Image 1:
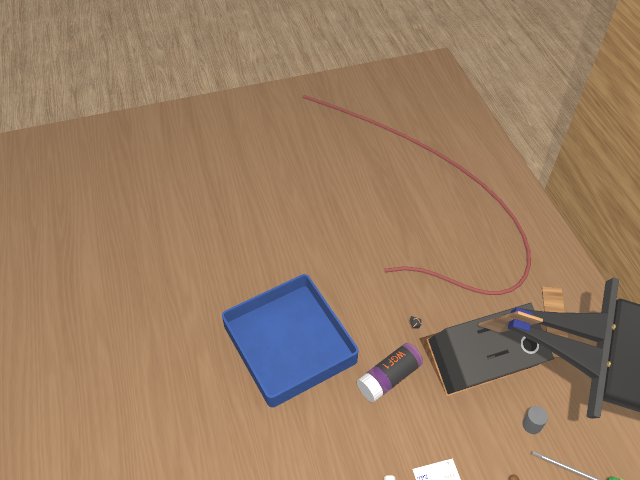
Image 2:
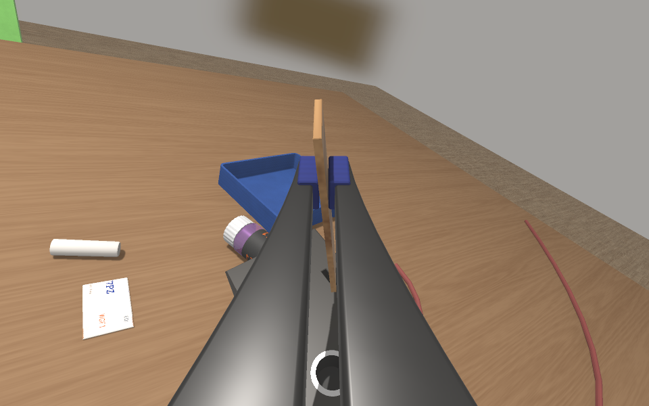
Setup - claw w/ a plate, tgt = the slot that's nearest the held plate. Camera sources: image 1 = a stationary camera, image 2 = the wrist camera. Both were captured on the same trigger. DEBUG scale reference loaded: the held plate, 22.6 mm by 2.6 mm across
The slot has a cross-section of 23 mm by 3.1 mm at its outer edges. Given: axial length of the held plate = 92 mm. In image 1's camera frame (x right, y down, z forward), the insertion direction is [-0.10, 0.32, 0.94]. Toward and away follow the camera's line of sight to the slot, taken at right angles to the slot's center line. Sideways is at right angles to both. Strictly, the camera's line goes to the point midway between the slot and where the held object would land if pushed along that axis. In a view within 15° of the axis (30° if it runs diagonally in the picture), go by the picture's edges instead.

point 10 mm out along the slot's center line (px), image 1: x=491, y=327
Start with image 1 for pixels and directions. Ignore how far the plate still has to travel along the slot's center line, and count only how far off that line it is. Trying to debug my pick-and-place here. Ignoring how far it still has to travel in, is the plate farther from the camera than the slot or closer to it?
Closer
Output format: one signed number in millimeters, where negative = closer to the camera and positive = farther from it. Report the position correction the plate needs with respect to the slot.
2.2
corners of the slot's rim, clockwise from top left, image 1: x=477, y=330, x=498, y=324, x=499, y=327, x=478, y=333
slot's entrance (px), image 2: x=335, y=284
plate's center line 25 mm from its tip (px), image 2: x=330, y=244
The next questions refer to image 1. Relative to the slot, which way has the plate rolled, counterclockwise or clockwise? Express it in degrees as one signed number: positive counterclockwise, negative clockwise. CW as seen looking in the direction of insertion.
-33
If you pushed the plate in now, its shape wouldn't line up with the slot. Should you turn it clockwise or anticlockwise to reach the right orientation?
Turn it anticlockwise.
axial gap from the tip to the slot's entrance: 9.0 mm
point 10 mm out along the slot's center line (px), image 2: x=335, y=274
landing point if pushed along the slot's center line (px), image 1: x=486, y=329
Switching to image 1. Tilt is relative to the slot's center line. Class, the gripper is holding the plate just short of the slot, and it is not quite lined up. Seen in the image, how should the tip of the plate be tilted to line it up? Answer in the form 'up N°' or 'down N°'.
down 5°
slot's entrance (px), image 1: x=488, y=329
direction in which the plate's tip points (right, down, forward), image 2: [0.08, 0.68, 0.73]
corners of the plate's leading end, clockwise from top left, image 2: x=330, y=254, x=335, y=254, x=336, y=292, x=331, y=292
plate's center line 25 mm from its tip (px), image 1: x=499, y=325
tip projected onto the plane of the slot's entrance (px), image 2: x=332, y=281
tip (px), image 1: x=489, y=327
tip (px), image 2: x=333, y=272
